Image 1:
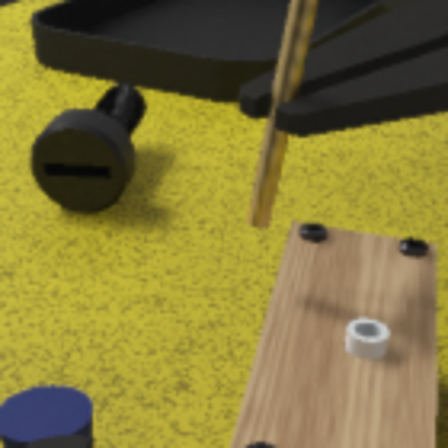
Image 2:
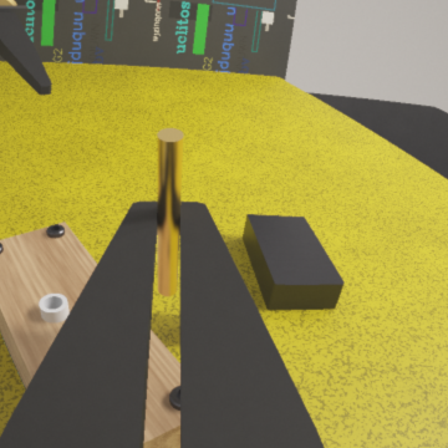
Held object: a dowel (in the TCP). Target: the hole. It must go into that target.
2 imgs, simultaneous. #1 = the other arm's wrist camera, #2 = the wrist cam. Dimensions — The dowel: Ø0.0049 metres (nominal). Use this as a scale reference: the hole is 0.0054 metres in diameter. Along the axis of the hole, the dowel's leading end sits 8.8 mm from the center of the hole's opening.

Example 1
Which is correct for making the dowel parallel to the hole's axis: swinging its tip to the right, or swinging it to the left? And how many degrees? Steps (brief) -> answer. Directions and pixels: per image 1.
Tip at (257, 223)
30 mm back along its center line: (289, 74)
If it were straight, that would be at (271, 78)
The difference has a component of 15.5 px to the right
At about 5.4 px/mm, that's 15.5 / 5.4 = 2.9 mm
Its tail end leans asin(2.9 / 30) = 6° that way, so its tip points to the left
Final answer: Right, 6°

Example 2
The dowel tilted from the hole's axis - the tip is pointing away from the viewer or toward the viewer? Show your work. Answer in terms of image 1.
If it were straight, the dowel would be seen about 63° from end-on
It's seen about 72° from end-on
Its tail end leans 72 - 63 = 9° away from the viewer, so its tip points toward the viewer
Final answer: Toward

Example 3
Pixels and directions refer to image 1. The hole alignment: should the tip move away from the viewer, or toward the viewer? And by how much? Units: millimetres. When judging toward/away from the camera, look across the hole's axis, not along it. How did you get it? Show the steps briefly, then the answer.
Image 1: tip at (257, 223), hole at (368, 330)
Image 2: tip at (167, 288), hole at (53, 302)
Let g be the gap along the axis, d the offset away from image 1's camera, and s the offset to the right in image 1
s ≈ -24.0 mm
In image 1 it looks 17.1 mm out along the axis: 0.85 g + 0.53 d + 0.04 s = 17.1
In image 2 it looks -1.8 mm out along the axis: 0.75 g - 0.64 d - 0.18 s = -1.8
Solving: g = 8.8 mm, d = 19.9 mm
Final answer: Toward, 19.9 mm

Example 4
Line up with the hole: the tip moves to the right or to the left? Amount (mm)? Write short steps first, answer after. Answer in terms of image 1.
Tip at (257, 223), hole at (368, 330)
Gap along the axis ≈ 8.8 mm
Pushed straight in, it lands at (253, 262)
Its miss has a component of 122.2 px to the left
Scale that way ≈ 5.08 px/mm
Offset = 122.2 / 5.08 = 24.1 mm
Final answer: Right, 24.1 mm
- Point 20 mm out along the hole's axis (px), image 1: (384, 236)
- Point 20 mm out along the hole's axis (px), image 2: (42, 243)
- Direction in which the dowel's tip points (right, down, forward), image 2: [-0.02, 0.81, 0.58]
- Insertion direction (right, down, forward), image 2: [-0.01, 0.91, 0.42]
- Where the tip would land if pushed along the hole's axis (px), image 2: (167, 313)

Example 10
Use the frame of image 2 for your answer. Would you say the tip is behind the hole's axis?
No
